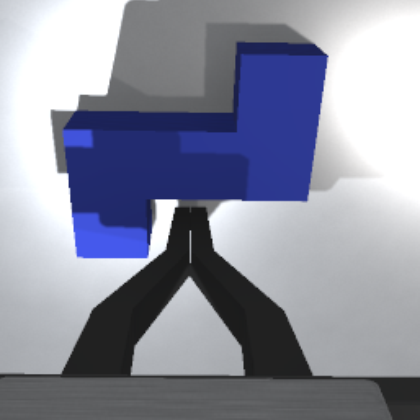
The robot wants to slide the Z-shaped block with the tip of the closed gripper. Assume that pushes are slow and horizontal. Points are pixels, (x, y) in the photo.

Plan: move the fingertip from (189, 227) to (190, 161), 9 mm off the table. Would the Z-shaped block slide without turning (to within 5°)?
Yes
